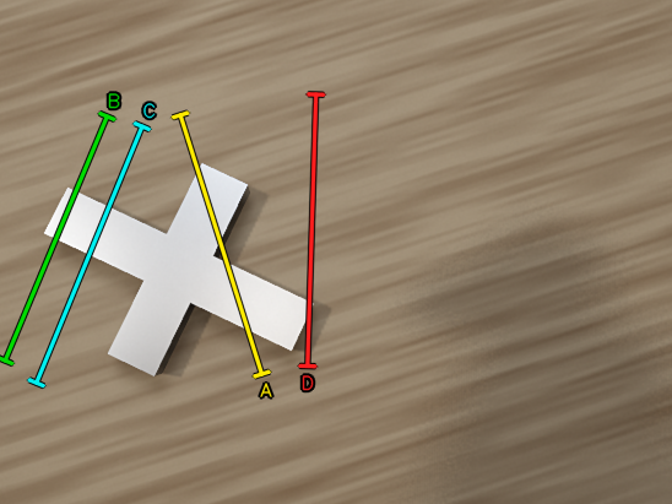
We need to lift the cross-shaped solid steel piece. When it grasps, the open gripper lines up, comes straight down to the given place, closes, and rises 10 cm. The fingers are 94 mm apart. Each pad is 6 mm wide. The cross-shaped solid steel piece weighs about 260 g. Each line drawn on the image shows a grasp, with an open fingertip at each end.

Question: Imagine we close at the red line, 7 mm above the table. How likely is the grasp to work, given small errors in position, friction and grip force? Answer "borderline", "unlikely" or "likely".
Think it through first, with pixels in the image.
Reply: Open fingertips: [307, 366] and [315, 94]
Way in: clear.
The fingers overlap it by 7 mm from their tips.
They only catch its edge, so the first finger pushes it aside.
Answer: unlikely
